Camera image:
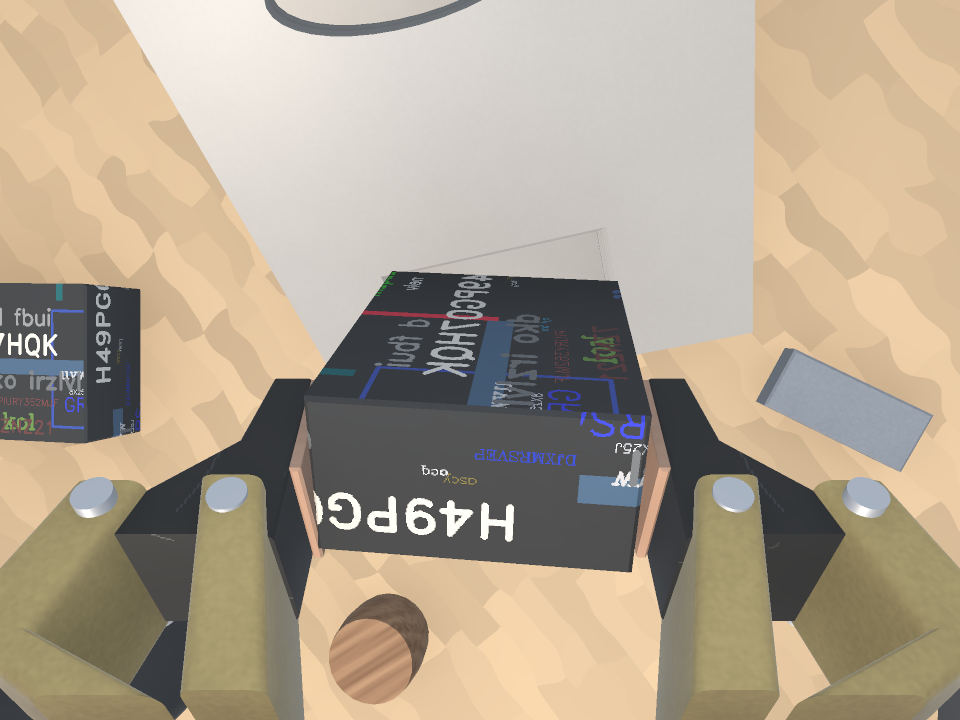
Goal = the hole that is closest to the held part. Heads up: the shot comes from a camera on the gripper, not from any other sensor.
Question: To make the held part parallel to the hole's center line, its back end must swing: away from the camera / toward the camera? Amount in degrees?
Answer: 21° away
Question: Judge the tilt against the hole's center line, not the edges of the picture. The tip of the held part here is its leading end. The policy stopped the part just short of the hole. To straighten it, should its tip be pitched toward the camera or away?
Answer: Its tip should be pitched toward the camera.
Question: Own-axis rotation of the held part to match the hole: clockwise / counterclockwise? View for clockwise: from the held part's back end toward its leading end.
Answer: counterclockwise
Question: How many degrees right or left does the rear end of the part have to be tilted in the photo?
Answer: 5° right.
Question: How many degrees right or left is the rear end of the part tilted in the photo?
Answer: 5° left.
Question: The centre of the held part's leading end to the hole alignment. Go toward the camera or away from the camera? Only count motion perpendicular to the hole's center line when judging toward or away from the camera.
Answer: away
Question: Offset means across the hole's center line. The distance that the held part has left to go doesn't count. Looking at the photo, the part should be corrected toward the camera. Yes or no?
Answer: No
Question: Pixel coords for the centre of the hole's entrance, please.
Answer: (506, 305)
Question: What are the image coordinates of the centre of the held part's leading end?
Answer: (501, 333)
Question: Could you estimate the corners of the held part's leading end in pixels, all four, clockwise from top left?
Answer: (395, 273), (614, 283), (603, 390), (399, 378)
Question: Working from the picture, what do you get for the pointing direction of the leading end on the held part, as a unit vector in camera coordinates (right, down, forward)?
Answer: [0.10, -0.41, 0.91]
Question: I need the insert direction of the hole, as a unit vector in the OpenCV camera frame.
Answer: [-0.01, -0.70, 0.71]
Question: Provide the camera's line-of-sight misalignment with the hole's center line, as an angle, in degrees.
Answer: 40
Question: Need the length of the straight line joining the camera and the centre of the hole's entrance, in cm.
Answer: 16.0 cm
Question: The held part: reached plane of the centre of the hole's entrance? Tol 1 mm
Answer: no
